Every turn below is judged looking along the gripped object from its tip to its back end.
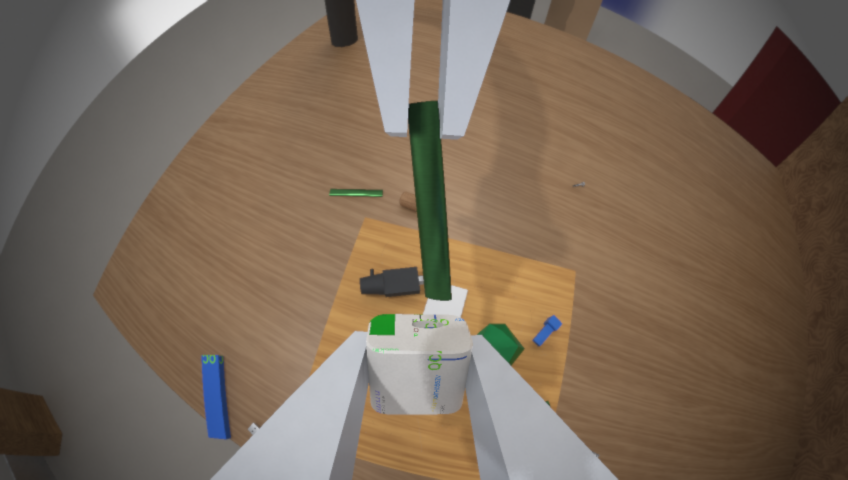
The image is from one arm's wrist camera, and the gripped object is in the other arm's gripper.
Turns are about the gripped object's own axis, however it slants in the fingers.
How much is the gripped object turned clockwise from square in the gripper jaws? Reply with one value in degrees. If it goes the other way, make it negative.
-26.8
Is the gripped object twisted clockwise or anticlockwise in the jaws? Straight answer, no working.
Anticlockwise
